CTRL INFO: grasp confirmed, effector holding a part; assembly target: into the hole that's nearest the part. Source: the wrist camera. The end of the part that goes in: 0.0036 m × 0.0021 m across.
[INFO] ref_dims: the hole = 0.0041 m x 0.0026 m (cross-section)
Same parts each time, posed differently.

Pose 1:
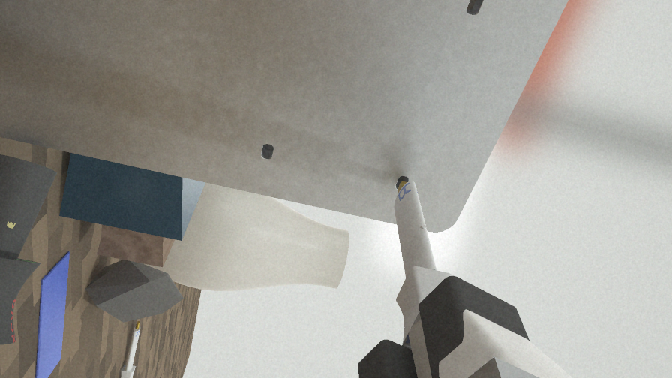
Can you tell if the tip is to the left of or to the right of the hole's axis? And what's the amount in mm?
left, 0.1 mm
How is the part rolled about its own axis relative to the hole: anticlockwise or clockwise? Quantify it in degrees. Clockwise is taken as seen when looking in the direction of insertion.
0 degrees
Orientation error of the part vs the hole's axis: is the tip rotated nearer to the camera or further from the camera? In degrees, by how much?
0 degrees
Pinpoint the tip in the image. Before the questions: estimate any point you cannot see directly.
(402,187)

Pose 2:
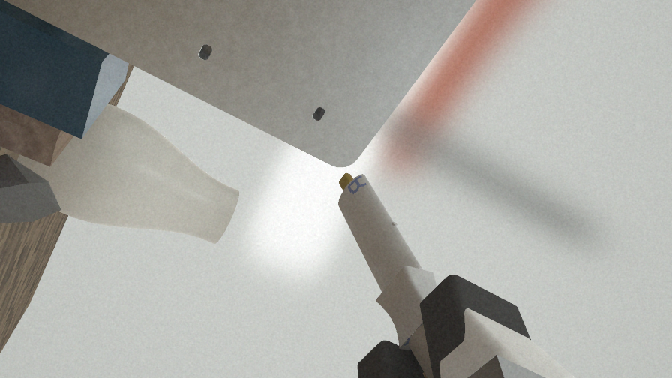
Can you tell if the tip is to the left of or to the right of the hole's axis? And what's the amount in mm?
right, 4.6 mm
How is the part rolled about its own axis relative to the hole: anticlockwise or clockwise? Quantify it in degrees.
0 degrees
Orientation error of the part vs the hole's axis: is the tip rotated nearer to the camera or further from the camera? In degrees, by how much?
nearer, 6 degrees
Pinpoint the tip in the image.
(344,178)

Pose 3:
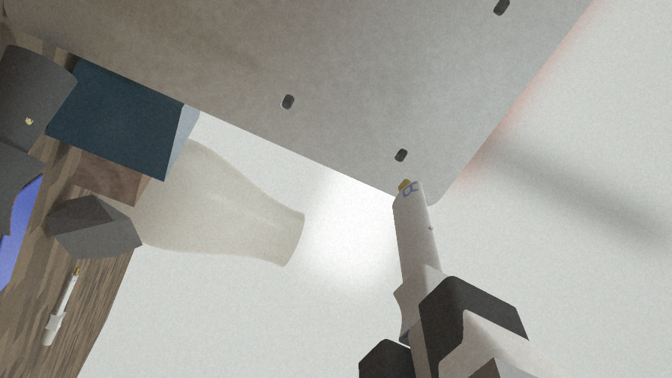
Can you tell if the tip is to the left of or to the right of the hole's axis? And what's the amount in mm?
left, 0.8 mm
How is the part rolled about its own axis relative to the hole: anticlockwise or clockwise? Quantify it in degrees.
clockwise, 5 degrees
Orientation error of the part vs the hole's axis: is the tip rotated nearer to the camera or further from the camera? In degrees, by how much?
nearer, 1 degree
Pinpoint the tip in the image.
(404,184)

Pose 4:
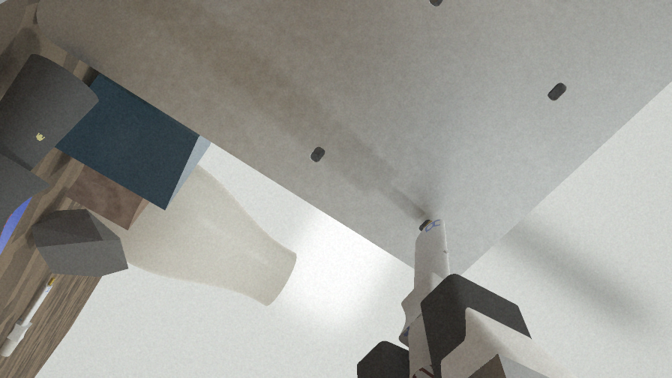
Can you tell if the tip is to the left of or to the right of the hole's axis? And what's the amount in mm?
right, 0.8 mm
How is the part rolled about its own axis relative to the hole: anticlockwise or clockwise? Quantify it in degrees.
anticlockwise, 1 degree
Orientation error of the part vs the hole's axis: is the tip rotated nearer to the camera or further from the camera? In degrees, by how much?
further, 10 degrees
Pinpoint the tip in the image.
(429,226)

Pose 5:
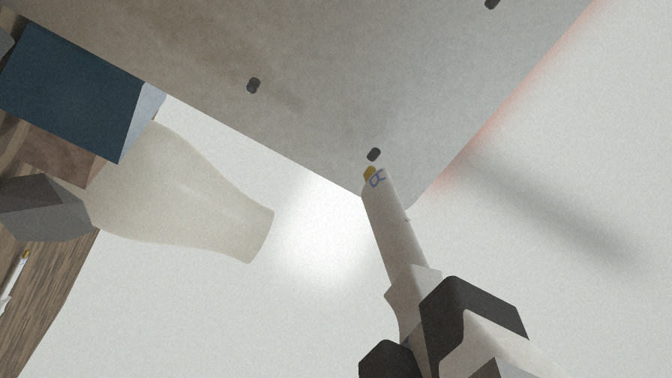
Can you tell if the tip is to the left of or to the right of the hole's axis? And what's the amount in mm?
left, 1.6 mm
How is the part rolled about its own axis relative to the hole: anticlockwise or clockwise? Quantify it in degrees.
anticlockwise, 5 degrees
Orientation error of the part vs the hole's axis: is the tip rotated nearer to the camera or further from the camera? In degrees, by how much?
nearer, 8 degrees
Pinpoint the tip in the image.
(368,171)

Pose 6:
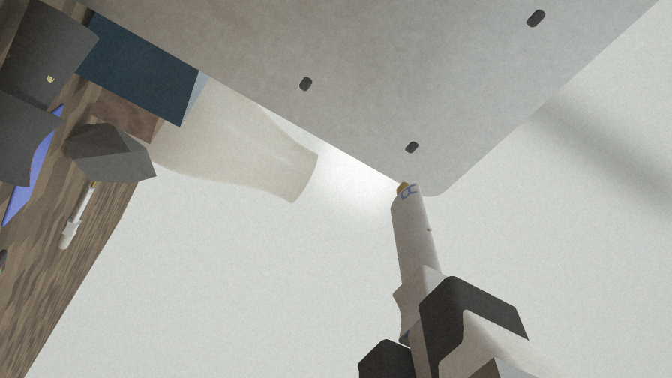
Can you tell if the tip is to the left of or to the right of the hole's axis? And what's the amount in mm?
left, 2.5 mm
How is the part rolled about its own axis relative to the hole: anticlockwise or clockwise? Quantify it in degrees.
0 degrees
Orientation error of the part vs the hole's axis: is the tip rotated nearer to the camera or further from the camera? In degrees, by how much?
further, 8 degrees
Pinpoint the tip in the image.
(402,187)

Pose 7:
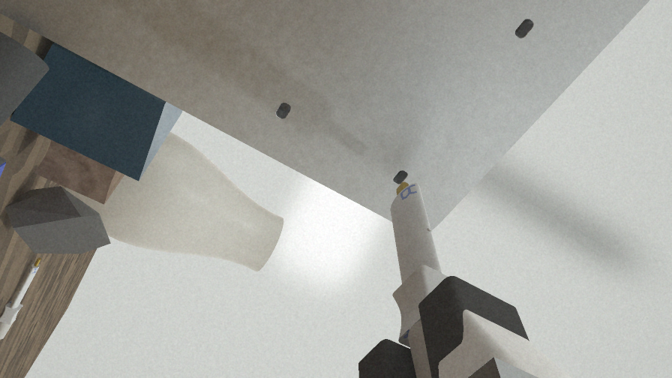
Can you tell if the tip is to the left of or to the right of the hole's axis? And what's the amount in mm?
0.0 mm
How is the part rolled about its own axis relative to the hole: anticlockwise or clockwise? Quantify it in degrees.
0 degrees
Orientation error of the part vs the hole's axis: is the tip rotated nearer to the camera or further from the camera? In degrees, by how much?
0 degrees
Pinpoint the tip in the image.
(402,187)

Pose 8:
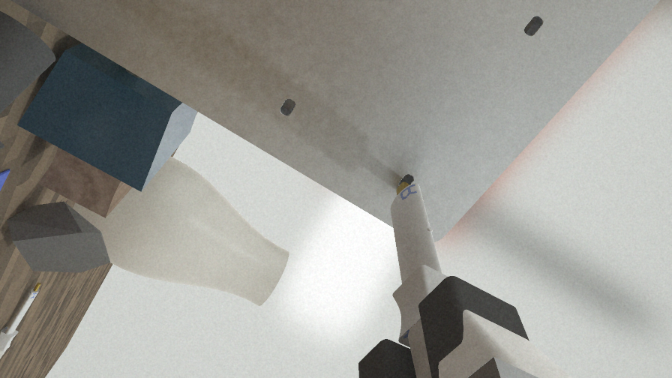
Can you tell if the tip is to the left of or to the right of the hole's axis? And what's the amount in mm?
left, 1.2 mm
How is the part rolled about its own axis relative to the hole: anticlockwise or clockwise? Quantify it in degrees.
anticlockwise, 1 degree
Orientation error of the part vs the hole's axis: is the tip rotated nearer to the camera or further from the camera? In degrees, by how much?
nearer, 6 degrees
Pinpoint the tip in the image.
(402,187)
